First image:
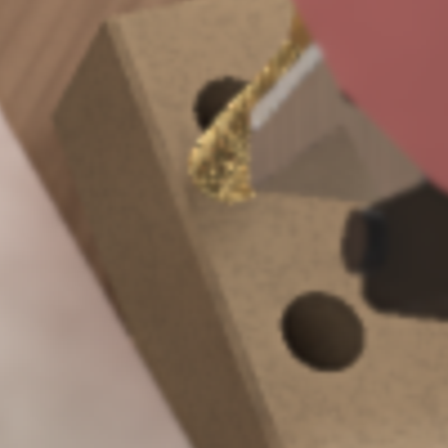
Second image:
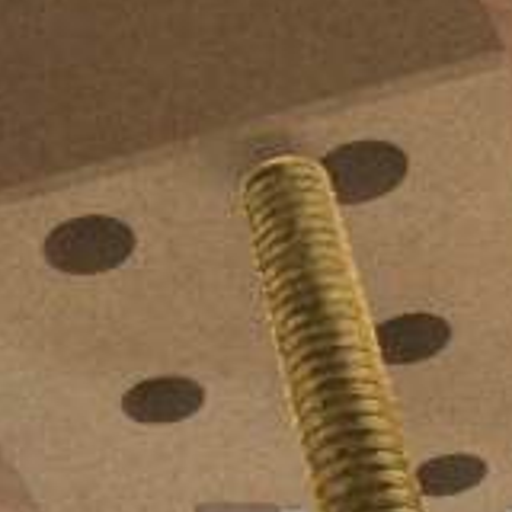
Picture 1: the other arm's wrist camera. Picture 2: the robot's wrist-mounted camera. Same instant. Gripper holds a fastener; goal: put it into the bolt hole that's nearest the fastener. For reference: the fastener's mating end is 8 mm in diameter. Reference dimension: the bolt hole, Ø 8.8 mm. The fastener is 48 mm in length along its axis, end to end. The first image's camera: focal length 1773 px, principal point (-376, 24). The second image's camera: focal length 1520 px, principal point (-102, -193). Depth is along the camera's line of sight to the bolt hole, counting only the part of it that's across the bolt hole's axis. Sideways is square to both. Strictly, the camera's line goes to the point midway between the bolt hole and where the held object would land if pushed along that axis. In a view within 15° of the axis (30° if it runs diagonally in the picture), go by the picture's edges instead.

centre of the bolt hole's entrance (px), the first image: (233, 113)
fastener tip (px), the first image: (224, 169)
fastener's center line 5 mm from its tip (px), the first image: (238, 154)
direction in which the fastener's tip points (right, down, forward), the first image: [0.02, 0.38, 0.92]
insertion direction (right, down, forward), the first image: [0.01, 0.43, 0.90]
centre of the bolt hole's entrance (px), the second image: (359, 172)
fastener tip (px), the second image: (283, 182)
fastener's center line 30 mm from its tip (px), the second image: (368, 509)
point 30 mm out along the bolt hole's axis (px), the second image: (477, 488)
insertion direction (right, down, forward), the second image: [-0.05, -0.59, 0.81]
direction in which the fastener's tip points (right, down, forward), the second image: [0.00, -0.59, 0.81]
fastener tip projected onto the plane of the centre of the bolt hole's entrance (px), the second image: (277, 162)
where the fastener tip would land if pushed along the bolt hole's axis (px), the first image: (218, 176)
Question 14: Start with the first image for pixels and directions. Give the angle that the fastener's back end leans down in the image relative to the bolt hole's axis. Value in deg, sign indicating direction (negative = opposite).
3
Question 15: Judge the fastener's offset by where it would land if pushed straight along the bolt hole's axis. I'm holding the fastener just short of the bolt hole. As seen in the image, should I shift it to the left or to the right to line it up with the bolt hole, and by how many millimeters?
To the right, 2.7 mm
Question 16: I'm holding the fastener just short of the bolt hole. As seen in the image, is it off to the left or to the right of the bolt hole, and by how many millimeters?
To the left, 2.7 mm
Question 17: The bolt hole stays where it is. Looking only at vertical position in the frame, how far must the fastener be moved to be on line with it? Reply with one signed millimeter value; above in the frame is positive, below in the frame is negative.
+7.5 mm
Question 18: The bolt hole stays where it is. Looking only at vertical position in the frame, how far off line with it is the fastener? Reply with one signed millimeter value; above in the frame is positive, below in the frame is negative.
-7.5 mm
